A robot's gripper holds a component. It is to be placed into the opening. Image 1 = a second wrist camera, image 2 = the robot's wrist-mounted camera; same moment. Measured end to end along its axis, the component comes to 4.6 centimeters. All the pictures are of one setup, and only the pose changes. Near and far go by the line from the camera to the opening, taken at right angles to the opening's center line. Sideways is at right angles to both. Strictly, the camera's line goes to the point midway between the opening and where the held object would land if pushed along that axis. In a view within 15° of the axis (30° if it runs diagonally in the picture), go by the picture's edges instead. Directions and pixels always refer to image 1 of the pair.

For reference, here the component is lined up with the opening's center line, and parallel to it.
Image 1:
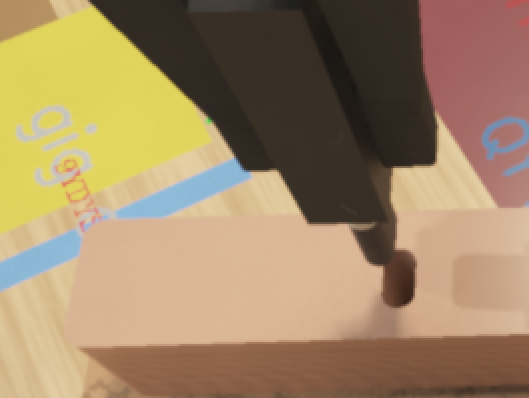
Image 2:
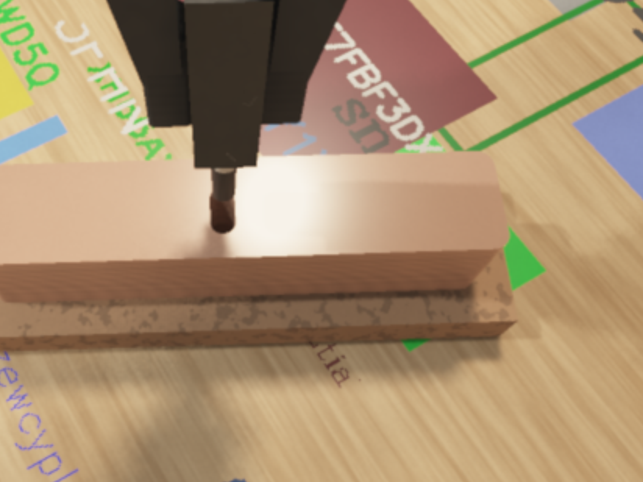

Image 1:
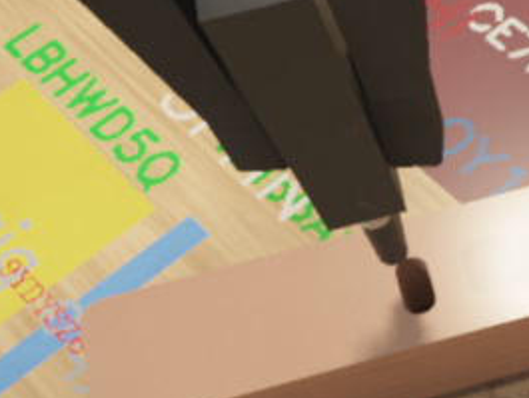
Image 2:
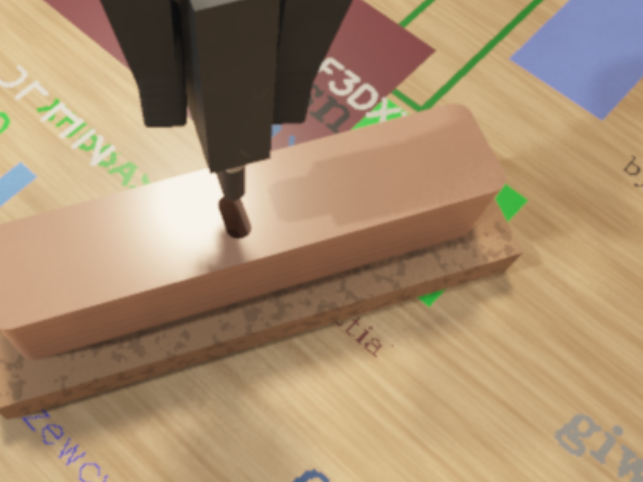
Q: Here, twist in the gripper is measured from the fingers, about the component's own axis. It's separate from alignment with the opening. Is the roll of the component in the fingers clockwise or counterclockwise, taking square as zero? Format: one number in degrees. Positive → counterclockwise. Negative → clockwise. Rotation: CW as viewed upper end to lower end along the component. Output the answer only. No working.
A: 14

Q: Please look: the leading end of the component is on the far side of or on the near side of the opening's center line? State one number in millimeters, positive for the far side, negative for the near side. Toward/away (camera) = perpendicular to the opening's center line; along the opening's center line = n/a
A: 1.2

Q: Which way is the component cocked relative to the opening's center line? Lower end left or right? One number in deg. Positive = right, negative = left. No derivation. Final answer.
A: 2
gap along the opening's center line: 11.7 mm

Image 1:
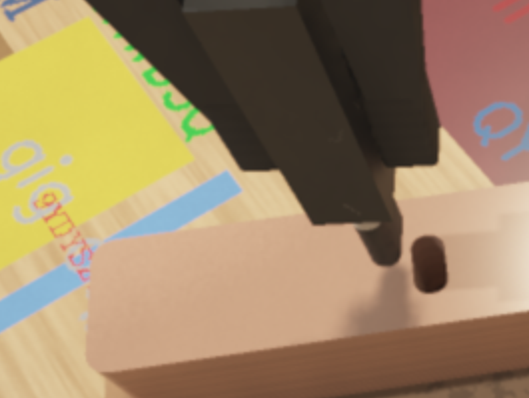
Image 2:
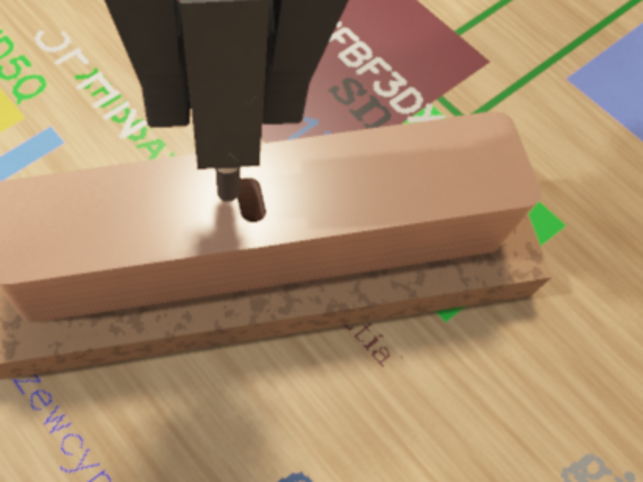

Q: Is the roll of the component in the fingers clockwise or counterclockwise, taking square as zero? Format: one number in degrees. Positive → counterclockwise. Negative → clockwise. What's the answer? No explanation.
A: 0

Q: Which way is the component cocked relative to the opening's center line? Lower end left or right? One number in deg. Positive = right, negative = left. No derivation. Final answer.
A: 2
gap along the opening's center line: 6.9 mm
